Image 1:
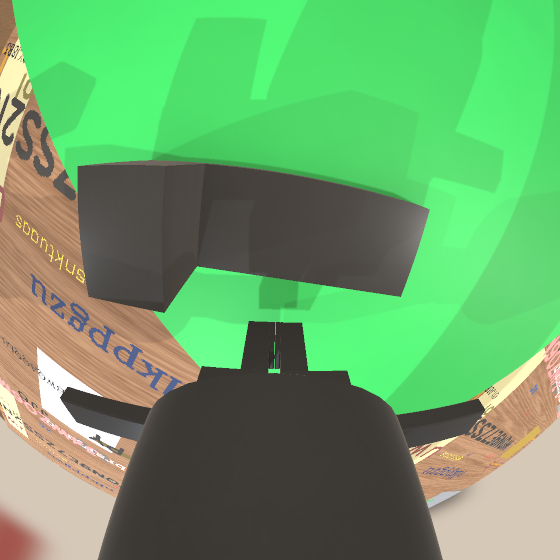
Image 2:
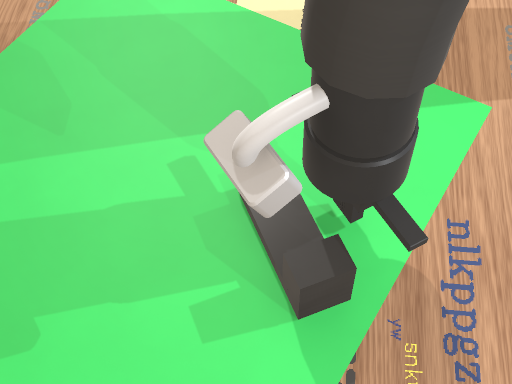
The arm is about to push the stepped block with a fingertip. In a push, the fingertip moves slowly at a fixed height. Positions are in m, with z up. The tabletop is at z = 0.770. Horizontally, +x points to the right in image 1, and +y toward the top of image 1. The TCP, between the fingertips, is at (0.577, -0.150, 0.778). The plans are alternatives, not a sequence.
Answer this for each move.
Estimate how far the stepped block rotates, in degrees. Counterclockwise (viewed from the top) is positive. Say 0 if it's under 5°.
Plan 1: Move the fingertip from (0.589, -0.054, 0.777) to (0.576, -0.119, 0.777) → -35
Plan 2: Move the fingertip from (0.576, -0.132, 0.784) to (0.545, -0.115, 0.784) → -27
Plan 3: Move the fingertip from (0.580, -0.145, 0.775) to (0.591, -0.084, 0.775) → 53
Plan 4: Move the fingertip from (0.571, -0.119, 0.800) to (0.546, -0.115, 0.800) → -9
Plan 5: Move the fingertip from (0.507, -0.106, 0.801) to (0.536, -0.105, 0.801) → 0
